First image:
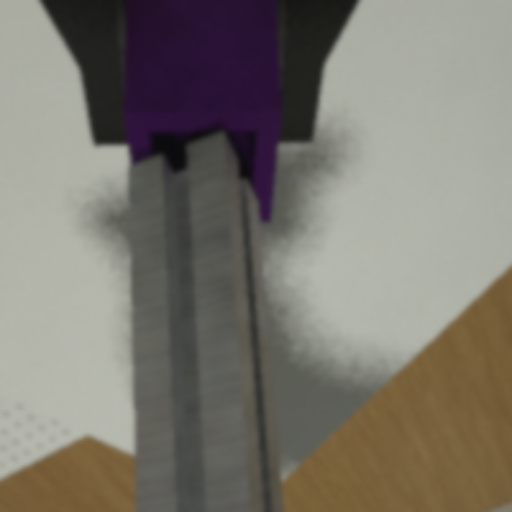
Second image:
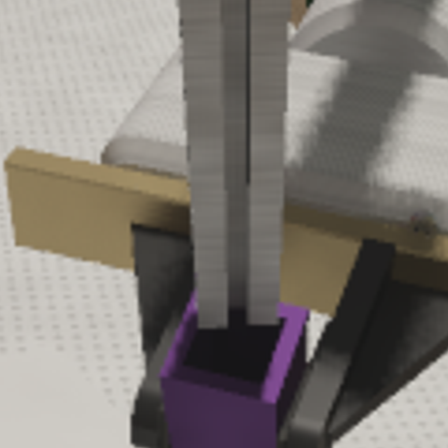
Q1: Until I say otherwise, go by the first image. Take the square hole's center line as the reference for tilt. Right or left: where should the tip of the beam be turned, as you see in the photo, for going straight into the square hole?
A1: right

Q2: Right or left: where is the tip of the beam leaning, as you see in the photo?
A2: left

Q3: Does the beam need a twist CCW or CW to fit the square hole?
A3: It needs a 22° twist CW.

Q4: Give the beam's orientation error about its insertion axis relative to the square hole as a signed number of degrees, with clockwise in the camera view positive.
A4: -22°

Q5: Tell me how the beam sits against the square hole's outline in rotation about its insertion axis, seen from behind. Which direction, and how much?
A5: Counterclockwise, 22 degrees

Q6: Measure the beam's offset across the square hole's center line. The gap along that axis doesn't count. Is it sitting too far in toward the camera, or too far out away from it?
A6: Too far in toward the camera

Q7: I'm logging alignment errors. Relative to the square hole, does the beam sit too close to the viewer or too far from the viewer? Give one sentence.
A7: It sits too close to the viewer.

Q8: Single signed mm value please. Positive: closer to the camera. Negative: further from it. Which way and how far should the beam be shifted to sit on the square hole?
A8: -3.6

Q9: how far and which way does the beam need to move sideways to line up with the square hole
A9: 0.9 mm right

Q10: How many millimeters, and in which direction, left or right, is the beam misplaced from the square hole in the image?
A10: 0.9 mm, left

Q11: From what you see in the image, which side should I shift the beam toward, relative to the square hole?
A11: The right
